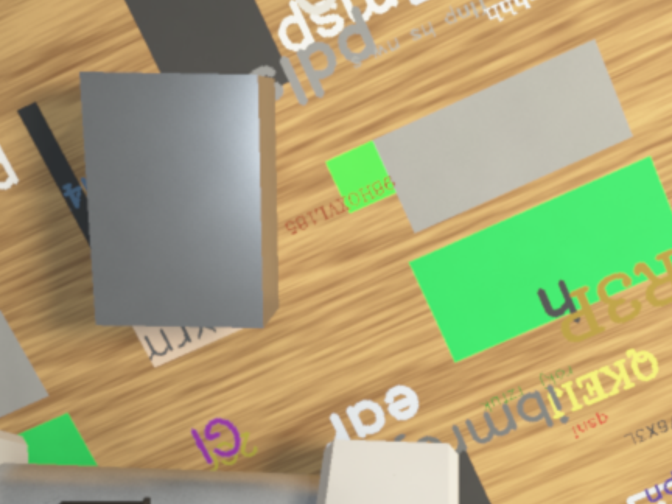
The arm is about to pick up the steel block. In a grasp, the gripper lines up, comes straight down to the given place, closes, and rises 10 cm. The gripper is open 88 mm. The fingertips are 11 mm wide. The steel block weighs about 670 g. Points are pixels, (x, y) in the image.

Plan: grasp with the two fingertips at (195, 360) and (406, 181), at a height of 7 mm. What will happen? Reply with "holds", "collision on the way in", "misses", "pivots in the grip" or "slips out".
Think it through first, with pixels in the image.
Way in: clear.
The fingers overlap it by 17 mm from their tips.
They meet a corner or a slope.
That's too steep for friction to hold.
Answer: slips out
